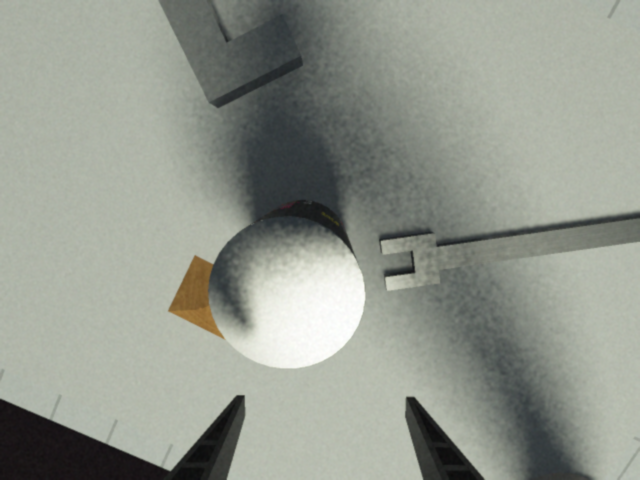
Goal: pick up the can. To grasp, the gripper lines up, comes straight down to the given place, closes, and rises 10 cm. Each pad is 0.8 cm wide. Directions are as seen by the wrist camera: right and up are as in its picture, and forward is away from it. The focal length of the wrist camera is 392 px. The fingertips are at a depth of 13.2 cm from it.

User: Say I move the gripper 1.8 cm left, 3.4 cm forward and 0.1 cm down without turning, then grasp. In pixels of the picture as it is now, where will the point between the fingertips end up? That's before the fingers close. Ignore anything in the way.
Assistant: (281, 374)

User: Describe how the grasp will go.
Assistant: The fingers miss it, and close on air.

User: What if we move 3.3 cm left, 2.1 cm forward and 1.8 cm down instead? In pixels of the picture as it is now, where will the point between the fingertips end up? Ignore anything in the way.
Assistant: (240, 430)

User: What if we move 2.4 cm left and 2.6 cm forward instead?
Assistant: (264, 379)
